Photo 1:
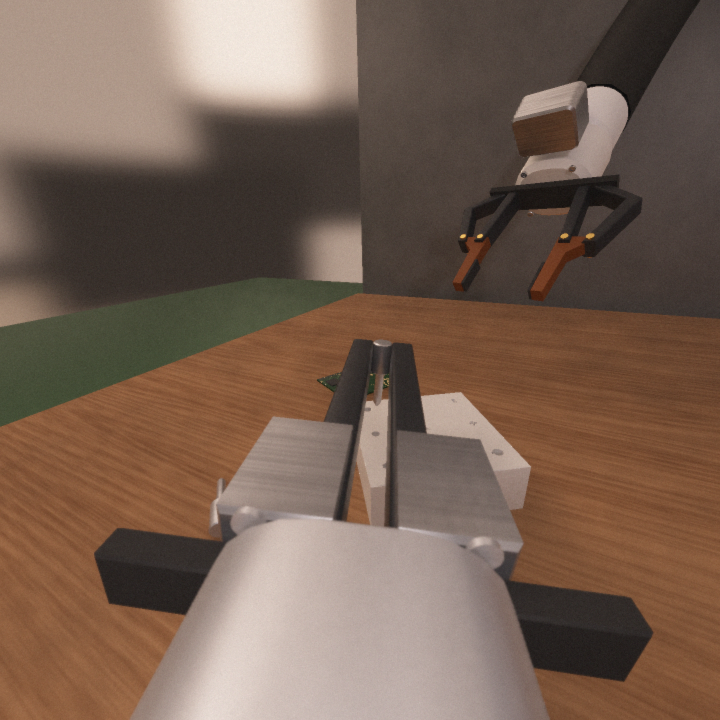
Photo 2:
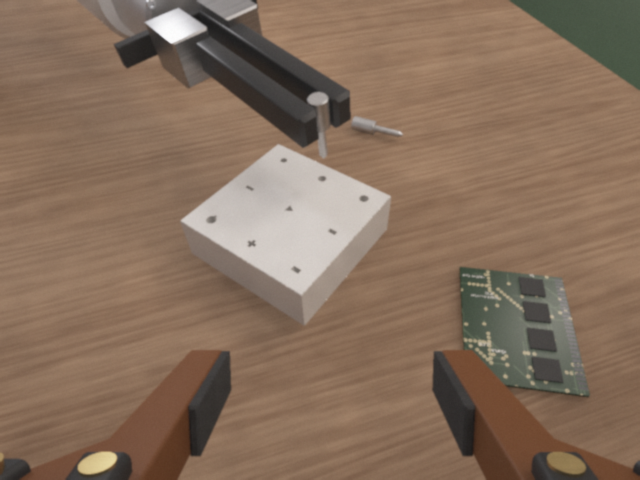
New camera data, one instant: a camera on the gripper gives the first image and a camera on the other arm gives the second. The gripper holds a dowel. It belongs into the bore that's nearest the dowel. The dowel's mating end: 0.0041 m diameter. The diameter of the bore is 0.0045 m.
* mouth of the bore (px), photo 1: [375, 433]
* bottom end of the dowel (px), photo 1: [376, 405]
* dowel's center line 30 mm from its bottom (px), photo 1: [382, 350]
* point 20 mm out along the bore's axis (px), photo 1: [375, 400]
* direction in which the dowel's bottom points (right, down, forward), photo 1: [-0.07, 0.93, 0.36]
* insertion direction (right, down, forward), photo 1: [0.03, 0.93, 0.37]
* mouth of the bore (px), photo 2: [322, 178]
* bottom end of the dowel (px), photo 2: [323, 157]
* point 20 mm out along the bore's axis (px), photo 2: [321, 147]
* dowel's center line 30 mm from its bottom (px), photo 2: [318, 106]
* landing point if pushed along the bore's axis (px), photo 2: [324, 181]
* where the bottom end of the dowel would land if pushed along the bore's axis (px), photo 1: [377, 431]
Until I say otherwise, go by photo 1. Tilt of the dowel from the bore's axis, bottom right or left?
left
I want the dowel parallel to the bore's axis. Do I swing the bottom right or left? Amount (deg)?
right, 5°
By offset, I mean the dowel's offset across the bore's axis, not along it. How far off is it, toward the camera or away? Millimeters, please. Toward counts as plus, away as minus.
-2.4 mm
